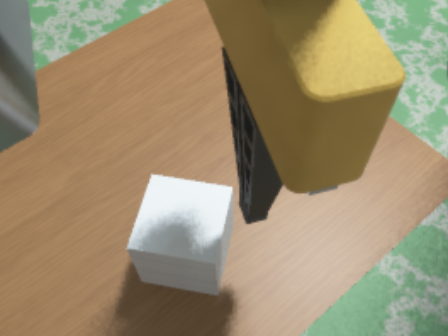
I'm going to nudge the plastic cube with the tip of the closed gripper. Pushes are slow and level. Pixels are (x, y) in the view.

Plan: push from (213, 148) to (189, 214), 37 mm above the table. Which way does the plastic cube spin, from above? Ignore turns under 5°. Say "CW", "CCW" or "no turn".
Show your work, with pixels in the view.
In the view, it goes mostly down.
The center of mass is at (185, 236). Projected to the push's height, it's at (184, 227).
The push's line passes through the center of mass.
Pushing down, through the center of mass, slides it with almost no turn.
Answer: no turn
